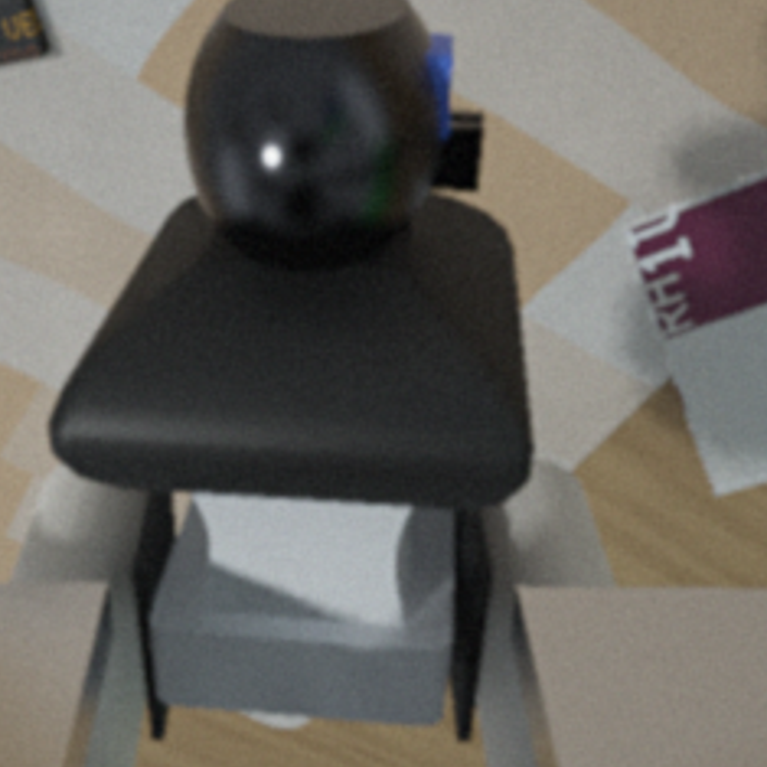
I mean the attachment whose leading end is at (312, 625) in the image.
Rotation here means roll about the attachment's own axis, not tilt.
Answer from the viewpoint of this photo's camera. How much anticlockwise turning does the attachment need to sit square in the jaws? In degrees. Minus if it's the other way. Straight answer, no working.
5.9
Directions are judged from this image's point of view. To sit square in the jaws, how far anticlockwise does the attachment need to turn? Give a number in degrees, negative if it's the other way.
5.9
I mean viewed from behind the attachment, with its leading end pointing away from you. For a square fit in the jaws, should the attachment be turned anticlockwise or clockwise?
Anticlockwise
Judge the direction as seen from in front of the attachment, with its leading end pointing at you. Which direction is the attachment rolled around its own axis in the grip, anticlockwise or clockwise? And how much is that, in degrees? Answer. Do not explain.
5.9° anticlockwise
